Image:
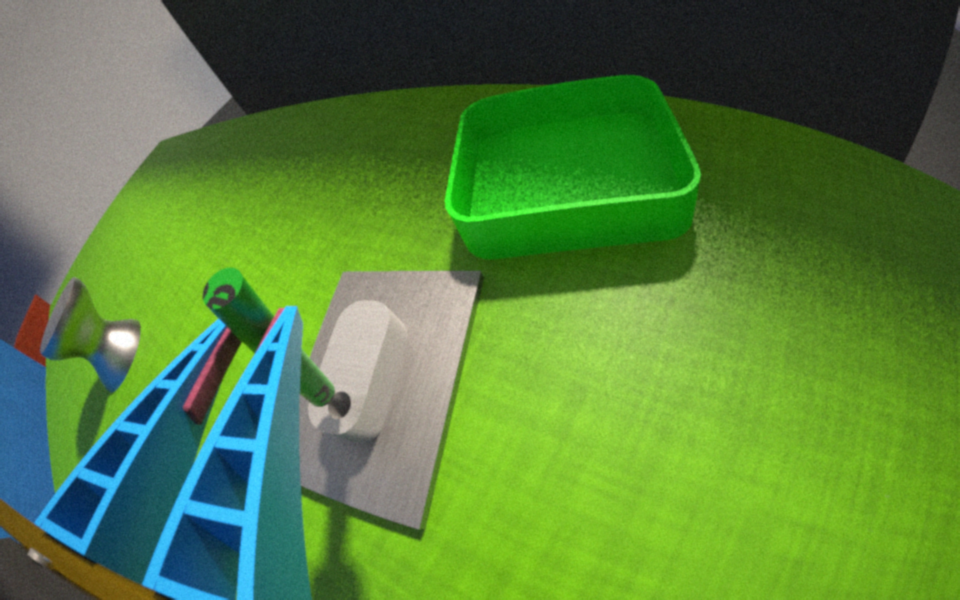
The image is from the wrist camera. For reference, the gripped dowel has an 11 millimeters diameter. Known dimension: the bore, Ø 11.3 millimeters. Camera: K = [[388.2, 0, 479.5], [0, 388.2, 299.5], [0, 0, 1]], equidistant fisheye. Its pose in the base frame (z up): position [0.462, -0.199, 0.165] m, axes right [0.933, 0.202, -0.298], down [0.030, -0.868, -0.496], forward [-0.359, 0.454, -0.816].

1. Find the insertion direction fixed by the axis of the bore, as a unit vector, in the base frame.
[0.00, 0.00, -1.00]

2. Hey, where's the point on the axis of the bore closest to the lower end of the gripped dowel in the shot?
[320, 395]

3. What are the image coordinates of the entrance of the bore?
[339, 405]

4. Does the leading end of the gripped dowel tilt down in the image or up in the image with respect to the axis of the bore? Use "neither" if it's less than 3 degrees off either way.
Down

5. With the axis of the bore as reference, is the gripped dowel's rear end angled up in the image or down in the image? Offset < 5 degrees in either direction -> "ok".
Up

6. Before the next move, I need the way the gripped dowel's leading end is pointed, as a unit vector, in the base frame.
[-0.29, -0.09, -0.95]

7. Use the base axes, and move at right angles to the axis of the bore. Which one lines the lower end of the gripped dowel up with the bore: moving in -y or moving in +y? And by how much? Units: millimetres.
-y, 1 mm

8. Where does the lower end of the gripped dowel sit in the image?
[320, 392]

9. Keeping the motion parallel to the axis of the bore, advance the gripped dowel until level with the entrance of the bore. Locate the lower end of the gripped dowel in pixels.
[339, 402]

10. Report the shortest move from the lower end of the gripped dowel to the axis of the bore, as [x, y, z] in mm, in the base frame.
[0.2, -1.1, 0.0]

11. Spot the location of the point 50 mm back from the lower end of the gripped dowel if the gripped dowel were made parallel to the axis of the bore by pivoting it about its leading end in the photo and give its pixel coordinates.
[214, 331]

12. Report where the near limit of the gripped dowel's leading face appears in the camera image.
[332, 399]

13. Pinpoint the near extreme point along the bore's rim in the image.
[349, 410]

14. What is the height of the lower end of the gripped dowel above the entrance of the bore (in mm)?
12 mm

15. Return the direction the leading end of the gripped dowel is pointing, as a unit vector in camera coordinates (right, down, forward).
[0.00, 0.54, 0.84]

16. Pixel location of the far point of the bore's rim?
[329, 400]

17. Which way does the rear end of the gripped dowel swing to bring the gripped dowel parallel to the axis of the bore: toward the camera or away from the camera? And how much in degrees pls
Away, 16 degrees
